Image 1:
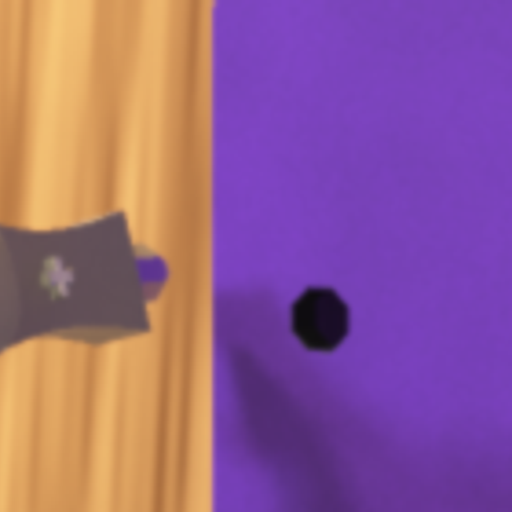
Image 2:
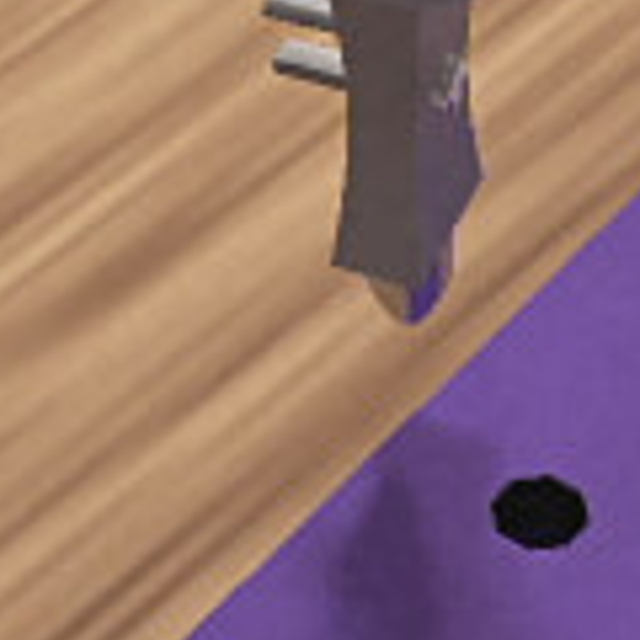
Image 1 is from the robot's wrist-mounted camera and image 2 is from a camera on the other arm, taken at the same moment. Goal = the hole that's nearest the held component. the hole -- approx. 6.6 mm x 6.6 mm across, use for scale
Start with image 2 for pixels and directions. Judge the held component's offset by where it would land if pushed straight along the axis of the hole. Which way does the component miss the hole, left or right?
left

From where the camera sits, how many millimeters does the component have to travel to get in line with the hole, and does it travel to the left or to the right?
10 mm, to the right

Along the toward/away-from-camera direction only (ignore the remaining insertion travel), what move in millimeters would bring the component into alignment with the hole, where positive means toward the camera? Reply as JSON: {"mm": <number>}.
{"mm": 13}

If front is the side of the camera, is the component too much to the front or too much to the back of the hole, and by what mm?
Too much to the back, 13 mm.
